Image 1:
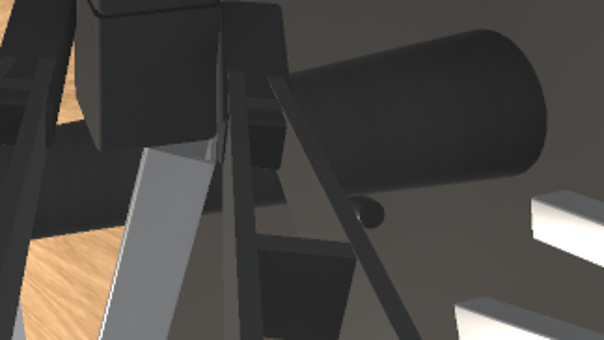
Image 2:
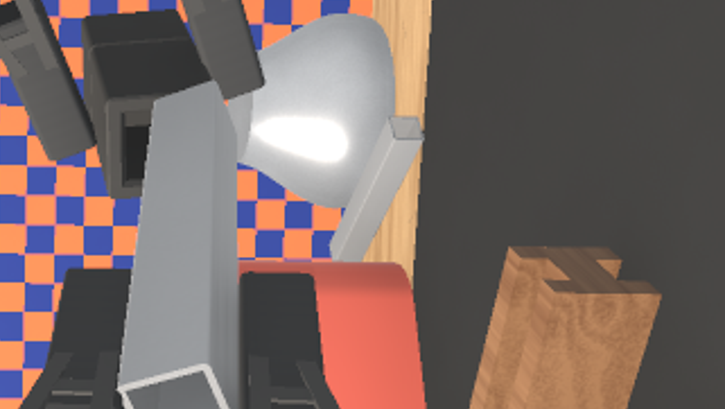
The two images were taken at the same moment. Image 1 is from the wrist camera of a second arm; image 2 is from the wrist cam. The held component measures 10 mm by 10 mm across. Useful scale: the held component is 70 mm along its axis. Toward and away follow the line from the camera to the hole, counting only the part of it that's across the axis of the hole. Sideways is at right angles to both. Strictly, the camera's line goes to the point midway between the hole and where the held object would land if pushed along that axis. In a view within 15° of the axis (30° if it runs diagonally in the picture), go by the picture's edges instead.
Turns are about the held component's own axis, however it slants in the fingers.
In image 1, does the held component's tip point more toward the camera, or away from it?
toward
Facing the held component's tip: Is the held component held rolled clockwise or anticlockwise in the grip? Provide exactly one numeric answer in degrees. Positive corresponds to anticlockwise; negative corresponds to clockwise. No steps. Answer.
-21
